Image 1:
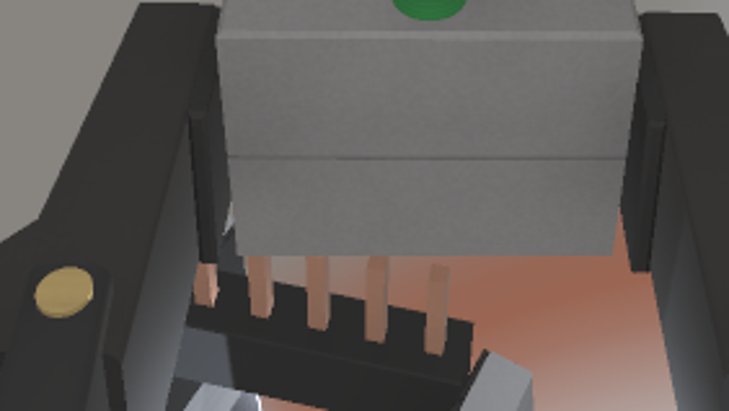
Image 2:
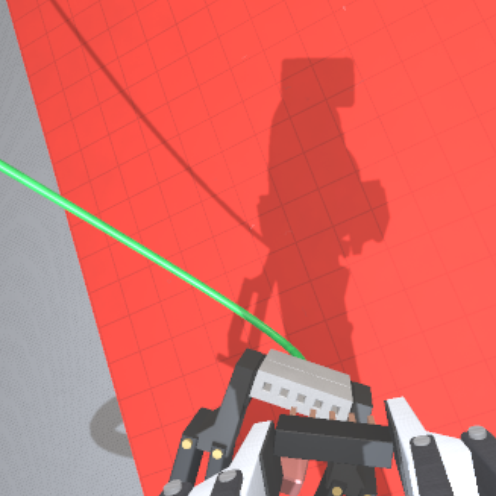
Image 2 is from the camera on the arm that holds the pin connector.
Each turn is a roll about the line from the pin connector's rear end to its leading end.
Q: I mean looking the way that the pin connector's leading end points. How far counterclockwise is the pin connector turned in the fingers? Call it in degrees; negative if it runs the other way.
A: -17
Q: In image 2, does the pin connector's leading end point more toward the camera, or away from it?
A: Away
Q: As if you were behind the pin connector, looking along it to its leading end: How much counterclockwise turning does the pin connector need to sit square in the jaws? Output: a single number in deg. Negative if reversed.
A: +17
